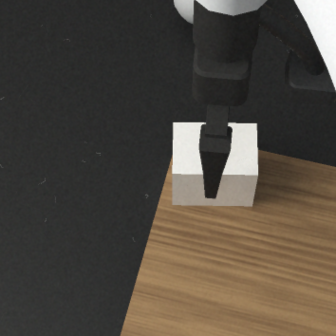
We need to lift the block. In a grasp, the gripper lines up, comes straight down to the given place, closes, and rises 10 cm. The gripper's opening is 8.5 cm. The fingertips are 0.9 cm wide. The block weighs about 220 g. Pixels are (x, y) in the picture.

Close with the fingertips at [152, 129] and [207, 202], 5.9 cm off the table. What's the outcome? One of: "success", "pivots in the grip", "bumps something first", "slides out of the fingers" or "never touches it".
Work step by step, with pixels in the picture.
Way in: clear.
The fingers overlap it by 0.6 cm from their tips.
They meet a corner or a slope.
That's too steep for friction to hold.
Answer: slides out of the fingers
